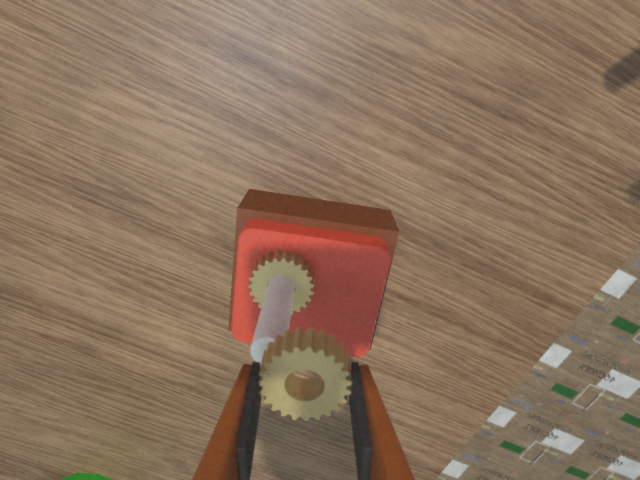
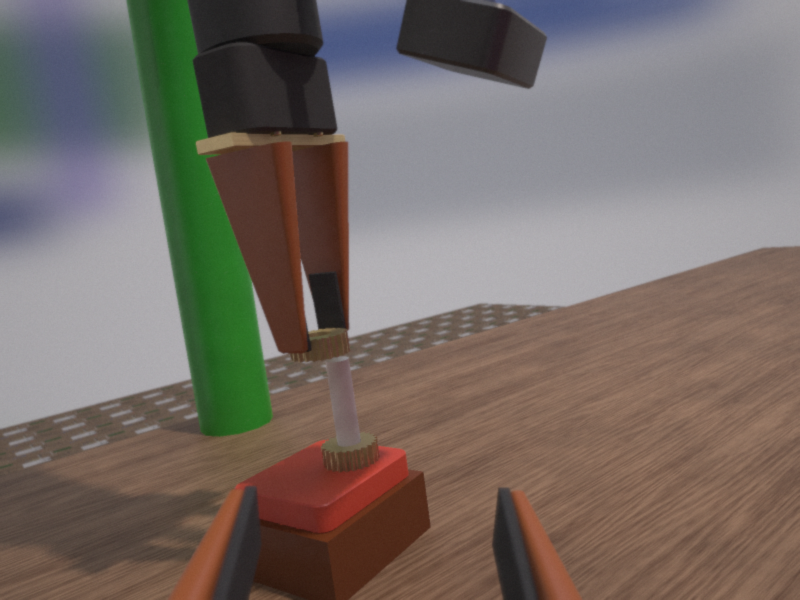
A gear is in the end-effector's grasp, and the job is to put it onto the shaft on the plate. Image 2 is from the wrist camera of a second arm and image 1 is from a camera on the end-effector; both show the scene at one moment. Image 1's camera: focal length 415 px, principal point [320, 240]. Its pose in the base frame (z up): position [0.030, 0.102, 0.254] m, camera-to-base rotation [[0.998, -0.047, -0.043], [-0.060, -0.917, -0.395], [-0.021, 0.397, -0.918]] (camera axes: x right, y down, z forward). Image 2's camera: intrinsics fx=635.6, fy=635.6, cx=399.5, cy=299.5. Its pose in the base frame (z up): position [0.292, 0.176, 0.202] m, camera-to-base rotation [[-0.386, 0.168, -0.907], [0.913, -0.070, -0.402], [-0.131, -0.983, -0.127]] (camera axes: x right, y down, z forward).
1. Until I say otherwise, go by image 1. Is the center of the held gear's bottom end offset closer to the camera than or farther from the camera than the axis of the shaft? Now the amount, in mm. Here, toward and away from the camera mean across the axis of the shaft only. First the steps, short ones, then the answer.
Image 1: leading end at [306, 363], shaft at [267, 351]
Image 2: leading end at [320, 354], shaft at [337, 359]
Let g be the gap along the axis, d the offset away from image 1's camera, and s the offset to the right in image 1
s ≈ 14.2 mm
In image 1 it looks 1.4 mm out along the axis: 0.63 g + 0.77 d - 0.06 s = 1.4
In image 2 it looks 3.7 mm out along the axis: 0.98 g + 0.14 d - 0.15 s = 3.7
Solving: g = 6.3 mm, d = -2.2 mm
Answer: 2.2 mm closer
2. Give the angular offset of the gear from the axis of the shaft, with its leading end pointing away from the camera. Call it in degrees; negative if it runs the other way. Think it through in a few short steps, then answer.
If it were straight, the gear would be seen about 40° from end-on
It's seen about 40° from end-on
Its rear end leans 40 - 40 = 0°
Answer: 0
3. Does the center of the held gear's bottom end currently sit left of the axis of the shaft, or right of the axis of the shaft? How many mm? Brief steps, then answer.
Leading end at [306, 363], shaft at [267, 351]
Gap along the axis ≈ 6.2 mm
Pushed straight on, it lands at [307, 352]
Its miss has a component of 39.0 px right
Scale that way ≈ 2.76 px/mm
Offset = 39.0 / 2.76 = 14.1 mm
Answer: 14.1 mm right
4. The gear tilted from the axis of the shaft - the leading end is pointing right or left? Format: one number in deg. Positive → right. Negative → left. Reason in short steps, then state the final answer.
Leading end at [306, 363]
10 mm back along its center line: [304, 383]
If it were straight, that would be at [304, 384]
The difference has a component of 0.0 px left
At about 3.06 px/mm, that's 0.0 / 3.06 = 0.0 mm
Its rear end leans asin(0.0 / 10) = 0° that way
Answer: 0
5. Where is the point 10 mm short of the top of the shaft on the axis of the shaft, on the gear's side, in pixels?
[263, 370]
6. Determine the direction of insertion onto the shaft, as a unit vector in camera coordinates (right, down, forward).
[0.02, -0.40, 0.92]
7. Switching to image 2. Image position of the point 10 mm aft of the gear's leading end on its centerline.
[317, 335]
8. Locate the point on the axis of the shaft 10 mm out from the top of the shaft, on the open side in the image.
[334, 341]
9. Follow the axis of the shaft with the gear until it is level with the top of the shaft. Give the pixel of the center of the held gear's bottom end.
[322, 366]
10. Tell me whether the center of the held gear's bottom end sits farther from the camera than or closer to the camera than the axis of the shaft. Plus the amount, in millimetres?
11.9 mm closer
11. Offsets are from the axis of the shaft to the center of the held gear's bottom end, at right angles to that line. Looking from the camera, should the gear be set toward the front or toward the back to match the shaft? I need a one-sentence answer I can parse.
It should be set toward the back.
